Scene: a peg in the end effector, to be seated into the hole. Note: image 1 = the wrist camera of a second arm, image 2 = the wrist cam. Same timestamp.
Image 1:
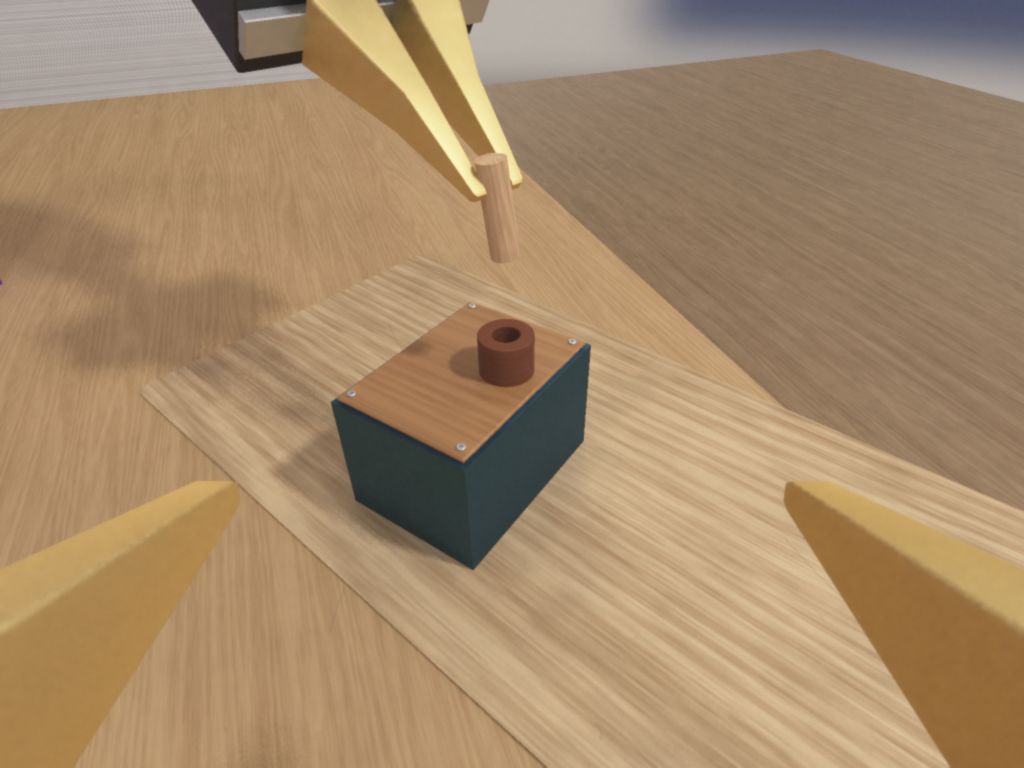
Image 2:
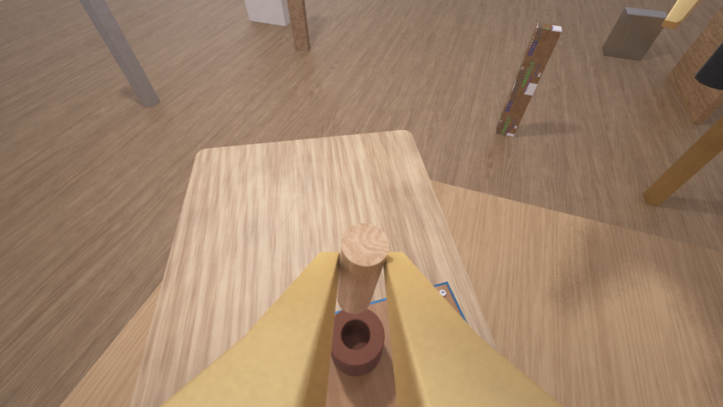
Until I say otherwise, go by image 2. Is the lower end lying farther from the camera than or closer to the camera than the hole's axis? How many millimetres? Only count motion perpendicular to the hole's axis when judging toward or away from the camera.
farther, 1 mm
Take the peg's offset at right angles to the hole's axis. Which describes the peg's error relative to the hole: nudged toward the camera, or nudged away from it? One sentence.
It's nudged away from the camera.
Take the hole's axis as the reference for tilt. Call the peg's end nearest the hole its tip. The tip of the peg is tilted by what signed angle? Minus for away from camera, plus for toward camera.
-4.6°
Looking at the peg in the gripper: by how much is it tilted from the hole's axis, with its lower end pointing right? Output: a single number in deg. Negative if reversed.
-4.9
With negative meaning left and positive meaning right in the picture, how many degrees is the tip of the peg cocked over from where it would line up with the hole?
-4.9°
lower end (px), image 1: [505, 256]
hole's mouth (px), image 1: [505, 333]
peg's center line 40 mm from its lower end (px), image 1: [492, 171]
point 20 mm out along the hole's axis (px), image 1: [504, 299]
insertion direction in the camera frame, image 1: [0.01, 0.78, 0.62]
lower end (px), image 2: [354, 296]
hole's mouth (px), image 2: [355, 334]
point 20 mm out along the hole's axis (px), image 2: [355, 320]
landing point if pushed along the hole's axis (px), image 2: [355, 331]
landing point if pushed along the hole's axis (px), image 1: [507, 334]
